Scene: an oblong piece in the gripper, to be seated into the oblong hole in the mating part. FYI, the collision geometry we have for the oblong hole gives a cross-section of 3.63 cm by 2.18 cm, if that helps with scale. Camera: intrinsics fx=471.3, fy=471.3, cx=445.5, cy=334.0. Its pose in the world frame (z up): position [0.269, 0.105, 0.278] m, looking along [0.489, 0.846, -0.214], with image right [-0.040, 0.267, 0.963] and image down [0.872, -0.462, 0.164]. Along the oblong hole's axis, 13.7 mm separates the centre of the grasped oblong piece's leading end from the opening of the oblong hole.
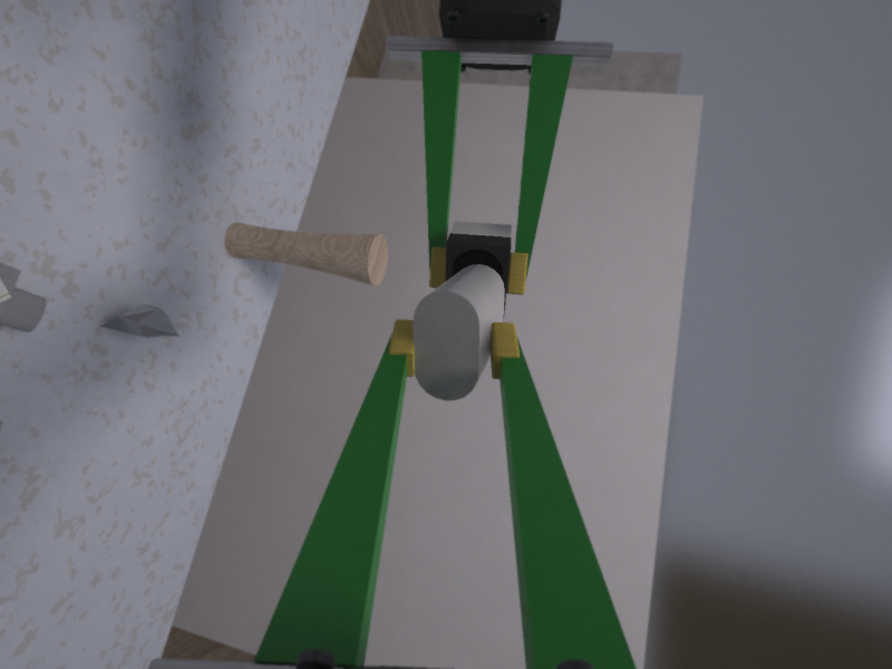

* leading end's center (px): (477, 308)
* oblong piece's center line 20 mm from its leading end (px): (466, 322)
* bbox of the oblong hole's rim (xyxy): [449, 249, 503, 328]
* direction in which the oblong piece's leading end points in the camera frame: [0.27, -0.30, 0.92]
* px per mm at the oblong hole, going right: 2.4
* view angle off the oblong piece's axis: 19°
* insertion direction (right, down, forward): [0.12, -0.48, 0.87]
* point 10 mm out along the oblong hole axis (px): (473, 300)
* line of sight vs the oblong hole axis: 24°
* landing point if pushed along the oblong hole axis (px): (480, 294)

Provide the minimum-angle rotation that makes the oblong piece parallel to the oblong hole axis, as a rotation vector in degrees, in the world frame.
[-9, 2, 10]

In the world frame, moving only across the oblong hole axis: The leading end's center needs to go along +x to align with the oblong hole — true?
no

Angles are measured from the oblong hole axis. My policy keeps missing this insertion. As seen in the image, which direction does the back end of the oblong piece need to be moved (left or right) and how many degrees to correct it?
Right, 10 degrees

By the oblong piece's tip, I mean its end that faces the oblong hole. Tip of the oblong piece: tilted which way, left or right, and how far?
10° to the right

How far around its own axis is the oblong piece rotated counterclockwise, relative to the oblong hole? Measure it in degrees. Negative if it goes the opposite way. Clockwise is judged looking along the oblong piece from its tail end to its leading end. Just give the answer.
+3

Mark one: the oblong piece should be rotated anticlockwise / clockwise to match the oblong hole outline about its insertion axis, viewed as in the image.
clockwise

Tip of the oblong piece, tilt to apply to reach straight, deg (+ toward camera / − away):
10°

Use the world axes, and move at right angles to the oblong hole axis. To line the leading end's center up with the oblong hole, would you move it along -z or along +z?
-z
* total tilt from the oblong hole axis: 14°
